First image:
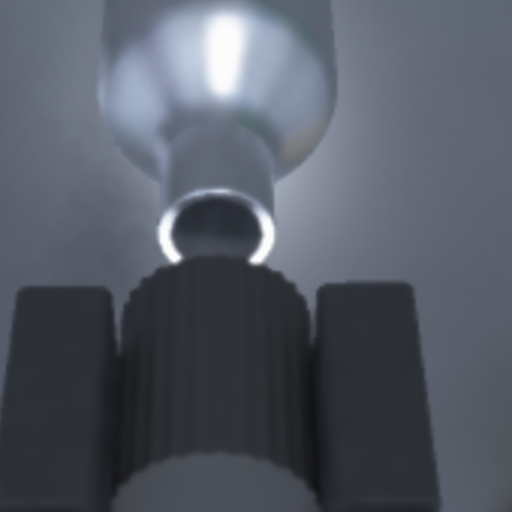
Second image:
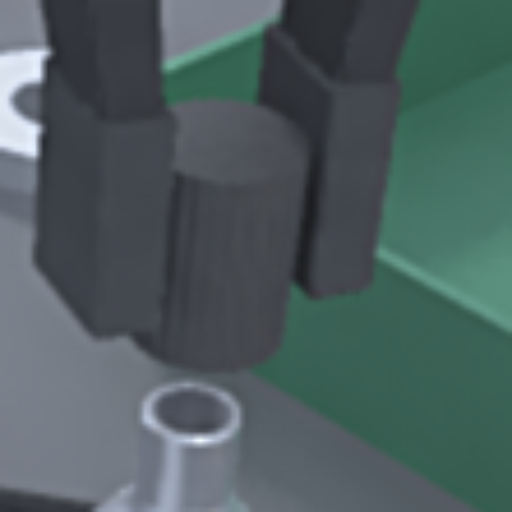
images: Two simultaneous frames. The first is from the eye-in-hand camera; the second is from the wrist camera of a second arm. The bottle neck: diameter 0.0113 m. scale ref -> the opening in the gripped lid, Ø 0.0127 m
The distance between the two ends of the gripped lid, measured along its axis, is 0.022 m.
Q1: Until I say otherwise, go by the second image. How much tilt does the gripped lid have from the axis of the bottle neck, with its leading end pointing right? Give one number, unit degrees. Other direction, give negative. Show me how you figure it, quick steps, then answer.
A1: Leading end at (204, 328)
20 mm back along its center line: (223, 159)
If it were straight, that would be at (224, 159)
The difference has a component of 0.6 px left
At about 9.72 px/mm, that's 0.6 / 9.72 = 0.1 mm
Its rear end leans asin(0.1 / 20) = 0° that way
So: 0
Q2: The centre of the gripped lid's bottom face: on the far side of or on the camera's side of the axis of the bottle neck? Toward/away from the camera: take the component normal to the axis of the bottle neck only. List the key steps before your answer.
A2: The second image: leading end at (204, 328), bottle neck at (192, 411)
The first image: leading end at (216, 324), bottle neck at (216, 235)
Let g be the gap along the axis, d the offset away from the second image's camera, and s the offset to the right in the second image
s ≈ 0.3 mm
In the second image it looks 8.8 mm out along the axis: 0.83 g + 0.56 d = 8.8
In the first image it looks 8.0 mm out along the axis: 0.68 g - 0.65 d + 0.35 s = 8.0
Solving: g = 11.0 mm, d = -0.6 mm
So: Camera's side
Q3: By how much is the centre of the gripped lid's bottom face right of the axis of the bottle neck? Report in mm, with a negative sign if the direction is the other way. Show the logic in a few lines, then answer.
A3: Leading end at (204, 328), bottle neck at (192, 411)
Gap along the axis ≈ 11.1 mm
Pushed straight on, it lands at (194, 414)
Its miss has a component of 2.7 px right
Scale that way ≈ 8.91 px/mm
Offset = 2.7 / 8.91 = 0.3 mm
So: +0.3
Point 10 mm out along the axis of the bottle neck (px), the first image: (216, 310)
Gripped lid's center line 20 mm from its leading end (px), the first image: (215, 498)
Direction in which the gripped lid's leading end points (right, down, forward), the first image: [0.02, -0.78, 0.63]
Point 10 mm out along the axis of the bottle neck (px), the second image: (201, 334)
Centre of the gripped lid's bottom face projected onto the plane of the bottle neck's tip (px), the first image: (216, 241)
